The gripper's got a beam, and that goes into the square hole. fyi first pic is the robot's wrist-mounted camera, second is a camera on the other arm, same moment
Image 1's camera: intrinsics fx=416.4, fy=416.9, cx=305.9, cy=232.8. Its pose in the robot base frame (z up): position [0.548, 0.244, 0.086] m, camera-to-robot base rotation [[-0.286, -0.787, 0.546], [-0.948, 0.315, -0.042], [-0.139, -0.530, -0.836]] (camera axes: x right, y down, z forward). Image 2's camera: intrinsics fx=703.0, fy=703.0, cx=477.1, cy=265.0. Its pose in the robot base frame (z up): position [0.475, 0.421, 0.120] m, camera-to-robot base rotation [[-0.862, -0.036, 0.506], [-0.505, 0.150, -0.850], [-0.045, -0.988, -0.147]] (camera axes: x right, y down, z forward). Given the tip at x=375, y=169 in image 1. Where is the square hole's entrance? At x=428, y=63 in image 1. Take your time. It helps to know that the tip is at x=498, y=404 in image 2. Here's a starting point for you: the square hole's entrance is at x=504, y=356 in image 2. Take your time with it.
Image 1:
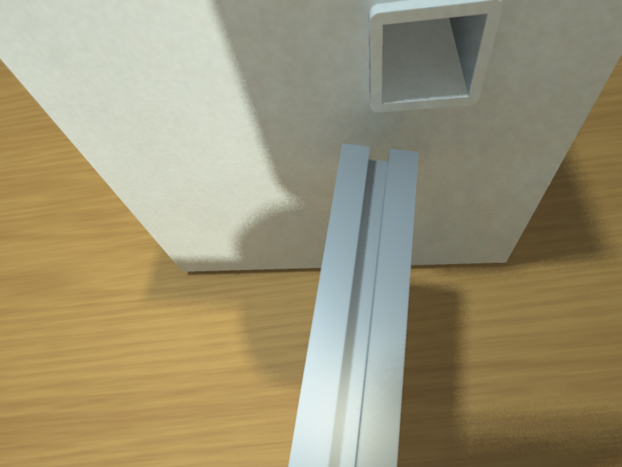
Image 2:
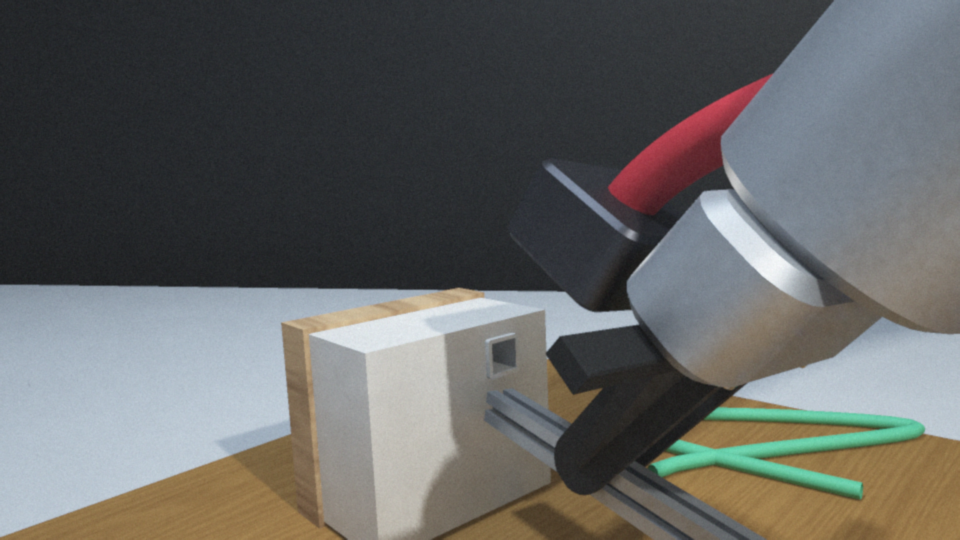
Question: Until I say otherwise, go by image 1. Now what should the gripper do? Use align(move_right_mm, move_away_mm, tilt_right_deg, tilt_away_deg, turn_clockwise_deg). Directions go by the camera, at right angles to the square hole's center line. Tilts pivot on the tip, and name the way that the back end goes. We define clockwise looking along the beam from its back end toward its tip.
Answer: align(7.9, -13.5, 9, -5, -6)
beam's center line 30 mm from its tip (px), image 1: x=349, y=391
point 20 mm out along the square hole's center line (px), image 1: x=454, y=205
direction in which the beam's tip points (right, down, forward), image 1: [0.17, -0.89, 0.42]
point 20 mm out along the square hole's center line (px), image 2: x=547, y=367
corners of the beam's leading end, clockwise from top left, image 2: x=487, y=391, x=512, y=388, x=509, y=416, x=484, y=420
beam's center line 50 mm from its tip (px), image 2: x=602, y=471
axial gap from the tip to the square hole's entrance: 2.9 mm
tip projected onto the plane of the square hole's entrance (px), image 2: x=492, y=402
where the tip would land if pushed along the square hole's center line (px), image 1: x=374, y=153
